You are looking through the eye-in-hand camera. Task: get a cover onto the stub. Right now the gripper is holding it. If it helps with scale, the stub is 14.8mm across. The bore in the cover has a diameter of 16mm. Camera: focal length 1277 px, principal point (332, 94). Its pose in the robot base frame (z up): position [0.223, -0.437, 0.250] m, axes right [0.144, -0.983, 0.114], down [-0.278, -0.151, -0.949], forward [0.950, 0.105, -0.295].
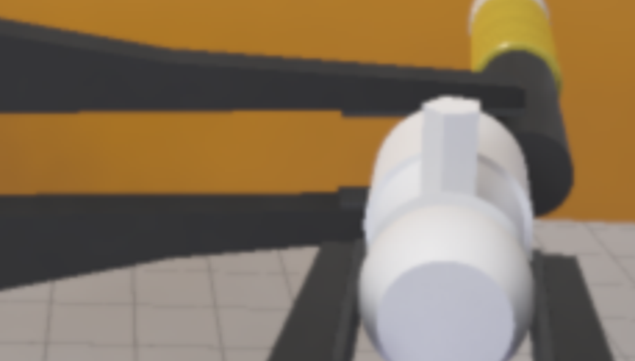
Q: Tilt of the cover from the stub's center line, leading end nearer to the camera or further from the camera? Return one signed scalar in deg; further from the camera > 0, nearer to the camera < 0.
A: 1
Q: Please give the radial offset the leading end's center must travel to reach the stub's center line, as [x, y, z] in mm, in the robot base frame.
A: [0.6, -12.7, -5.3]
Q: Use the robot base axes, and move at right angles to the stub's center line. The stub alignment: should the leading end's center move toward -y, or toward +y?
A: -y
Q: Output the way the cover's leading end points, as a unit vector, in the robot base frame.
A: [1.00, 0.04, -0.01]
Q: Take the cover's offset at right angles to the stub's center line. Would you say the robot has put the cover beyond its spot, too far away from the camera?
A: No
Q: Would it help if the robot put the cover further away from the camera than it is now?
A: Yes
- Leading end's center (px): (450, 177)
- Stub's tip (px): (527, 175)
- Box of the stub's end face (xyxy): [480, 131, 574, 219]
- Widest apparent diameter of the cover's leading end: 151 px
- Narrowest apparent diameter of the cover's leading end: 141 px
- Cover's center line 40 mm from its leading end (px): (445, 297)
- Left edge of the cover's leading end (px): (375, 180)
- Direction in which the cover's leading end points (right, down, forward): [0.10, -0.27, 0.96]
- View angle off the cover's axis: 20 degrees
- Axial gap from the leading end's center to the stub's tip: 20 mm
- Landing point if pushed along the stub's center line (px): (452, 133)
